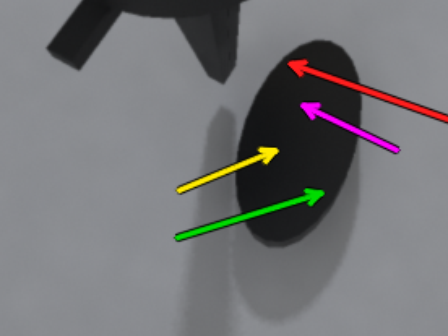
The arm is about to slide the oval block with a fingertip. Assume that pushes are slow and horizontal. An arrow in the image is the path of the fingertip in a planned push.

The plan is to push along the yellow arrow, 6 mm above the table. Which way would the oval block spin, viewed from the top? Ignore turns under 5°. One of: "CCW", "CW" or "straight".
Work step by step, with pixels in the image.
The push goes from (179, 190) to (275, 150).
In the image, it goes mostly right.
The center of mass is at (299, 141).
The push's line passes through the center of mass.
Pushing right, through the center of mass, slides it with almost no turn.
Answer: straight
